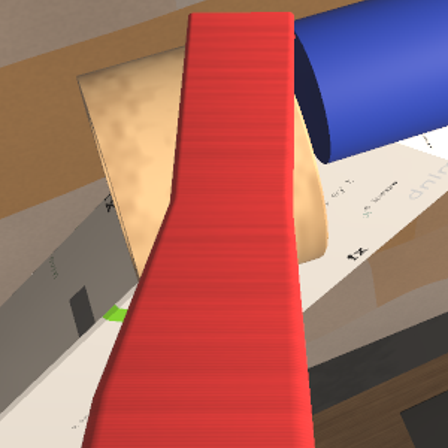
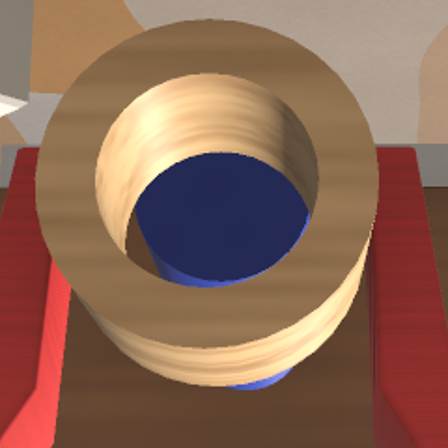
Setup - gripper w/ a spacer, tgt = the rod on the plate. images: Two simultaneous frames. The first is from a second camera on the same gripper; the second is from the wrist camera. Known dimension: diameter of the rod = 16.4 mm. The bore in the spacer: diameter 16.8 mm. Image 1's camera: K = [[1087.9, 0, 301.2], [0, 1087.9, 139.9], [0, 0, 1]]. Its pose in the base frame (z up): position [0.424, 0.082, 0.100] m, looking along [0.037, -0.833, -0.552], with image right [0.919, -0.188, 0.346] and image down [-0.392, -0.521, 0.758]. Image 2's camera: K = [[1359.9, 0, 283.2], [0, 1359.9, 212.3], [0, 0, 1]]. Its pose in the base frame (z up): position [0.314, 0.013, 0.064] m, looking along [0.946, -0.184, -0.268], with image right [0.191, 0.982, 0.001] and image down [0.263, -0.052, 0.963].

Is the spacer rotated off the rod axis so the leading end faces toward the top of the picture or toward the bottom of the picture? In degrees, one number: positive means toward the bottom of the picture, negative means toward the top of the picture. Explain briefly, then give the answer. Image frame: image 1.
Leading end at (286, 142)
10 mm back along its center line: (197, 169)
If it were straight, that would be at (197, 169)
The difference has a component of 0.1 px toward the top of the picture
At about 9.43 px/mm, that's 0.1 / 9.43 = 0.0 mm
Its rear end leans asin(0.0 / 10) = 0° that way
So: 0
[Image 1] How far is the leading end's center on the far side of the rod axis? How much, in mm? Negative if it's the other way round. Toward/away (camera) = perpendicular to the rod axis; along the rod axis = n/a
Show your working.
Image 1: leading end at (286, 142), rod at (304, 94)
Image 2: leading end at (219, 241), rod at (222, 195)
Let g be the gap along the axis, d the offset away from image 1's camera, and s the offset downward in image 1
s ≈ 4.4 mm
In image 1 it looks 3.3 mm out along the axis: 0.98 g + 0.21 d = 3.3
In image 2 it looks -0.9 mm across the axis (right is positive): -0.7 d - 0.72 s = -0.9
Solving: g = 4.1 mm, d = -3.2 mm
So: -3.2
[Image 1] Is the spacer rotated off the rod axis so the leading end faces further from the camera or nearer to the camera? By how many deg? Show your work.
If it were straight, the spacer would be seen about 80° from end-on
It's seen about 80° from end-on
Its rear end leans 80 - 80 = 0°
So: 0°
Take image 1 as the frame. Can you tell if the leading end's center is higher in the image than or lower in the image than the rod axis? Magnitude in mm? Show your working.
Leading end at (286, 142), rod at (304, 94)
Gap along the axis ≈ 4.1 mm
Pushed straight on, it lands at (321, 131)
Its miss has a component of 40.4 px toward the bottom of the picture
Scale that way ≈ 9.1 px/mm
Offset = 40.4 / 9.1 = 4.4 mm
So: lower, 4.4 mm
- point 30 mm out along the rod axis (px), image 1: (38, 173)
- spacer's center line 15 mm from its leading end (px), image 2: (210, 194)
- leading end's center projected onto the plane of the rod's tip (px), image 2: (222, 252)
